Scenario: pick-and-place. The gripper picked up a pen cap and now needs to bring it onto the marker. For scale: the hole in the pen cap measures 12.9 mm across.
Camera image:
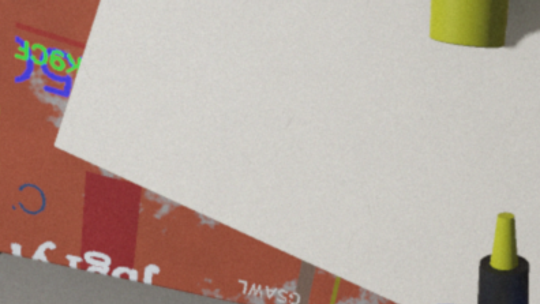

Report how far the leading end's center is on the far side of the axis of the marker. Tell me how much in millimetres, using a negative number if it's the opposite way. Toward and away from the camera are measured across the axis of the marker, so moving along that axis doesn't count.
+23.8
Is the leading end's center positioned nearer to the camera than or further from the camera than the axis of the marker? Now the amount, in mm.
23.8 mm further
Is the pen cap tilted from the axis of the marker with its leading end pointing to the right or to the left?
Left
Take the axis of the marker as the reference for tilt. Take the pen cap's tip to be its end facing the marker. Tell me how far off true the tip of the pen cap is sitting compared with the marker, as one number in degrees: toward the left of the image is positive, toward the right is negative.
4.6°
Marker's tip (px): [506, 215]
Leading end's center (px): [467, 42]
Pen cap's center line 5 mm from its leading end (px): [469, 15]
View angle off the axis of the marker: 68.4 degrees
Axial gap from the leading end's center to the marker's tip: 28.9 mm
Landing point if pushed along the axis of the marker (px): [467, 176]
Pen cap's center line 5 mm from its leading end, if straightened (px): [467, 15]
